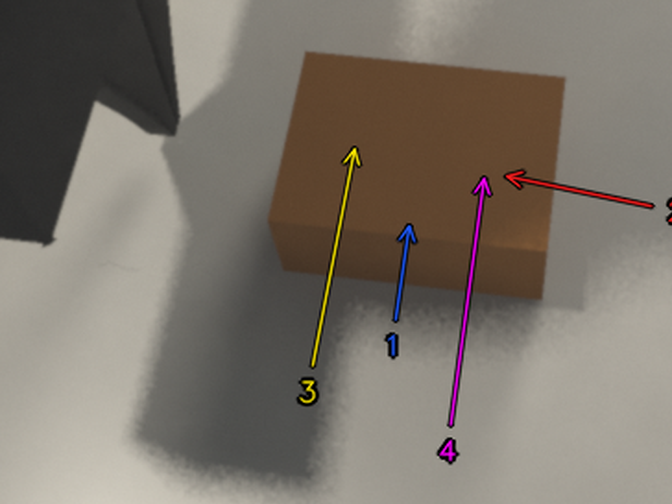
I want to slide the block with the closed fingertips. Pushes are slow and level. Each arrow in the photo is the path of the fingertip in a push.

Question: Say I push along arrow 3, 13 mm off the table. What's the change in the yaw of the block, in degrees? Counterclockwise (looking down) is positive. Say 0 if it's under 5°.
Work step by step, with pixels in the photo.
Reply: The push goes from (312, 366) to (354, 149).
In the photo, it goes mostly up.
The center of mass is at (423, 175).
The push's line passes left of the center of mass.
Pushing up, left of the center of mass, turns it clockwise.
Answer: -42
